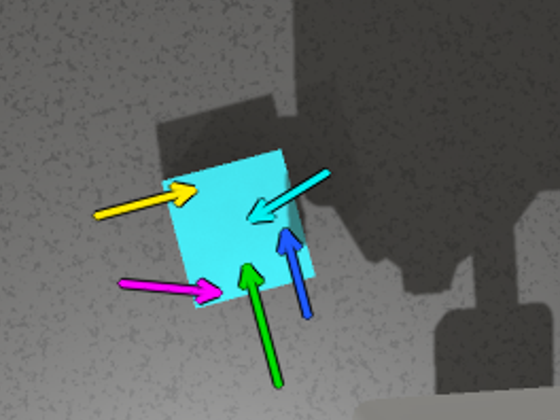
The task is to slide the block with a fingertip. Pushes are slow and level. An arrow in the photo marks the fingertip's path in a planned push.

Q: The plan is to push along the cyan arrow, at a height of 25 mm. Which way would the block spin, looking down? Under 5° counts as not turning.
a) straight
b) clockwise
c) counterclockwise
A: a
